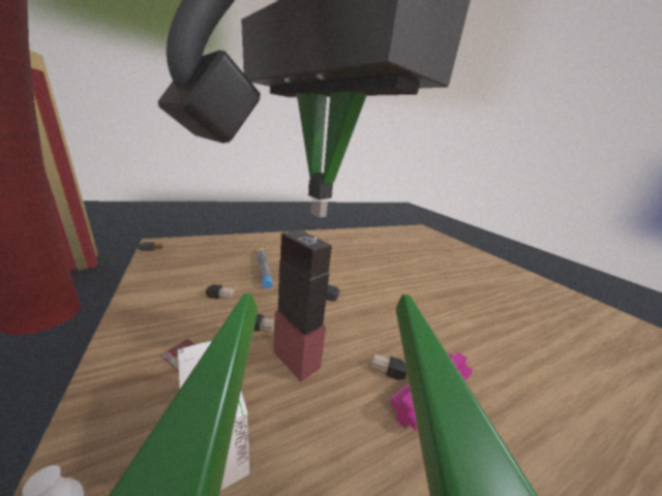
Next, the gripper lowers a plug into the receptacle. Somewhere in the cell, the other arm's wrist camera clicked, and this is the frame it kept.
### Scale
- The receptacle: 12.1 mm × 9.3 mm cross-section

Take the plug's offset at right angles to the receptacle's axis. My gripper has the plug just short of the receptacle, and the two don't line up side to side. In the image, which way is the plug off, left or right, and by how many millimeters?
Right, 7 mm
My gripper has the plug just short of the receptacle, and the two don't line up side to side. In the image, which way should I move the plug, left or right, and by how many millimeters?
Left, 7 mm
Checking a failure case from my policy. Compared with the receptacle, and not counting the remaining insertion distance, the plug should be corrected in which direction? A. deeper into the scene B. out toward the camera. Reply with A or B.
B
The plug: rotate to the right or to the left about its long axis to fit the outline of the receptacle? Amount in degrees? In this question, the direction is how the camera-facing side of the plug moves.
Hard to tell from this view: somewhere between 16° left and 19° right. I'd look again from closer, or from another side.
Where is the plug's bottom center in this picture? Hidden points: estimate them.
[318, 215]
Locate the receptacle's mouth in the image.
[307, 240]
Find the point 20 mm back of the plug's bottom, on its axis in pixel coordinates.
[320, 190]
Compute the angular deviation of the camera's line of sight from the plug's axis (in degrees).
72
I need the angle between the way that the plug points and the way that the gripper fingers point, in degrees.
0
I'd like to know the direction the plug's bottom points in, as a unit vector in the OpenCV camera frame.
[-0.10, 0.90, 0.43]
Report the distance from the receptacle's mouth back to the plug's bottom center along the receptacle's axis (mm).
18
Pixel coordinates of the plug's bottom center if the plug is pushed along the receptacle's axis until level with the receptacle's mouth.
[316, 235]
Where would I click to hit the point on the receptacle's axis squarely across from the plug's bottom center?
[309, 218]
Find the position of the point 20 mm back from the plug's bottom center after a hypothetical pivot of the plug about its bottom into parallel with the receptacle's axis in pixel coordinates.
[320, 190]
